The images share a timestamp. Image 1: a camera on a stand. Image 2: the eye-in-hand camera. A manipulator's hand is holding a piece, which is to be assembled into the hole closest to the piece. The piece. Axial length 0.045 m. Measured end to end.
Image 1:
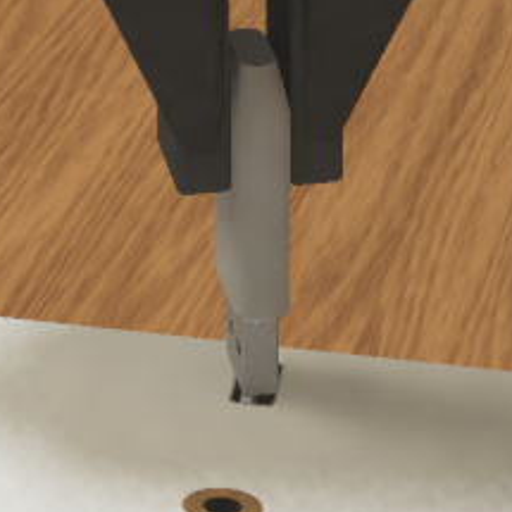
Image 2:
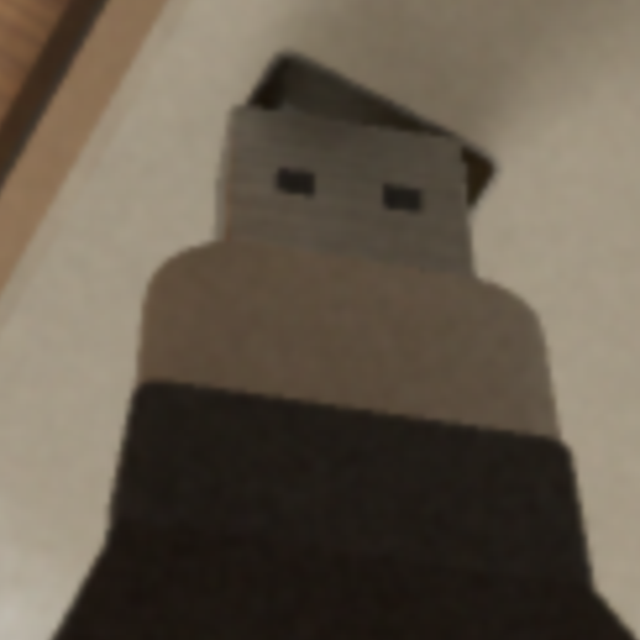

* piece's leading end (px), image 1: [252, 373]
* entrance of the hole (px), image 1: [256, 382]
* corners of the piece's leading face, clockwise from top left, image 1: [226, 353], [260, 349], [278, 394], [243, 397]
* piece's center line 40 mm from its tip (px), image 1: [251, 85]
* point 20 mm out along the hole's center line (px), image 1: [267, 237]
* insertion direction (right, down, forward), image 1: [-0.05, 0.90, 0.44]
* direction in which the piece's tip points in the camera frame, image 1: [0.02, 0.87, 0.50]
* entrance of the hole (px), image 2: [367, 149]
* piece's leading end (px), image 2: [338, 157]
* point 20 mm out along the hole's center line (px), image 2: [364, 404]
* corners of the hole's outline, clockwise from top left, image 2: [283, 51], [500, 163], [450, 245], [234, 134]
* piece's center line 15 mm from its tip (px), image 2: [345, 367]
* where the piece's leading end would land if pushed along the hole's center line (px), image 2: [338, 150]
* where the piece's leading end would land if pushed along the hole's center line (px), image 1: [251, 378]

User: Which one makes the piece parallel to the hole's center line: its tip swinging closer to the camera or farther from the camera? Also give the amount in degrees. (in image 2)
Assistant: farther, 5°

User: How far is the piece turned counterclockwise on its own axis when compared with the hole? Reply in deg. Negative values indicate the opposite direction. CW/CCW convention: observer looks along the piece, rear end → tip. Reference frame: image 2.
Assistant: 18

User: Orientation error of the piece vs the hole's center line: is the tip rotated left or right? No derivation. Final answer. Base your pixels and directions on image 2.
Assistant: left

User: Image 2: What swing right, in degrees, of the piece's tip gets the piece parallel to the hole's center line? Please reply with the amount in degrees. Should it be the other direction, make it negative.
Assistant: 2

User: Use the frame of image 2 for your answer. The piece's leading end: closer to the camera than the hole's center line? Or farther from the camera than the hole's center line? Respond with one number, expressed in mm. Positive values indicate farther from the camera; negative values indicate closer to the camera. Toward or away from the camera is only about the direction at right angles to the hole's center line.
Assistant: 0.1
